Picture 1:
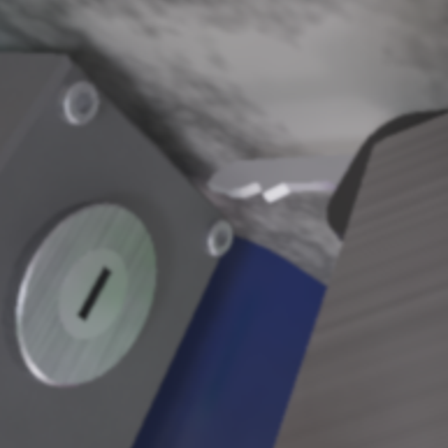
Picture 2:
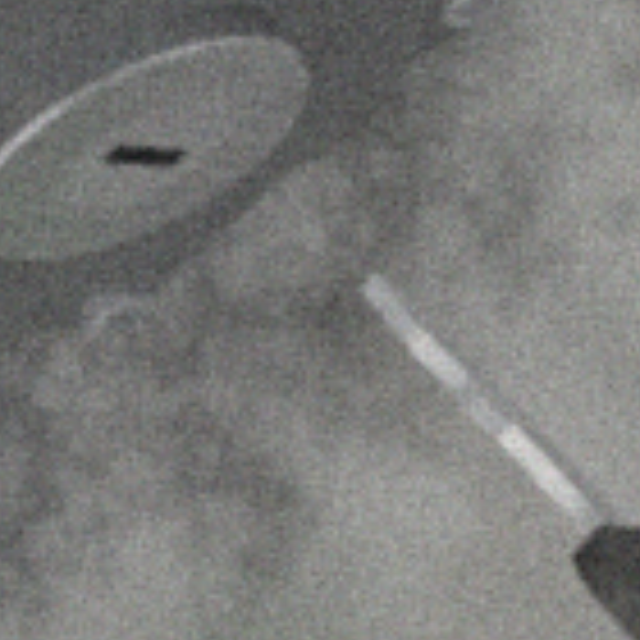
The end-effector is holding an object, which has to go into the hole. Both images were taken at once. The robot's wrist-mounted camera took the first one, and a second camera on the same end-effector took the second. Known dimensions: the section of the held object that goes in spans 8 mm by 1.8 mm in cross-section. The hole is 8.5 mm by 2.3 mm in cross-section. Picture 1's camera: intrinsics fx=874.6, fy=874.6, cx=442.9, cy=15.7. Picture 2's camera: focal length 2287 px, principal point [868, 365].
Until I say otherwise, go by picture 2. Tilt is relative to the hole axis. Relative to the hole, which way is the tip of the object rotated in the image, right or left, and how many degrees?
Left, 10 degrees

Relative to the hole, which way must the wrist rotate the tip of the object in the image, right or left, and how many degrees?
Right, 10 degrees

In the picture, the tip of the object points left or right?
left

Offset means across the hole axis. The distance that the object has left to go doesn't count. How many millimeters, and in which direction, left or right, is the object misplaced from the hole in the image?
10.2 mm, right

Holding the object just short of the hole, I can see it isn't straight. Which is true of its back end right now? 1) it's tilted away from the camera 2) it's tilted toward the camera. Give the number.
2

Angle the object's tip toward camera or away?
toward

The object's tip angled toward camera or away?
away

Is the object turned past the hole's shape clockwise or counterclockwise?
clockwise

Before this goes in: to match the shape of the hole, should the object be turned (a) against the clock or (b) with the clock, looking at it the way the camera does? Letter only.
a

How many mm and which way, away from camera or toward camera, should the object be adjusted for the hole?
19.9 mm toward the camera.

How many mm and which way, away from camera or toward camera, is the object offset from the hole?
19.9 mm away from the camera.
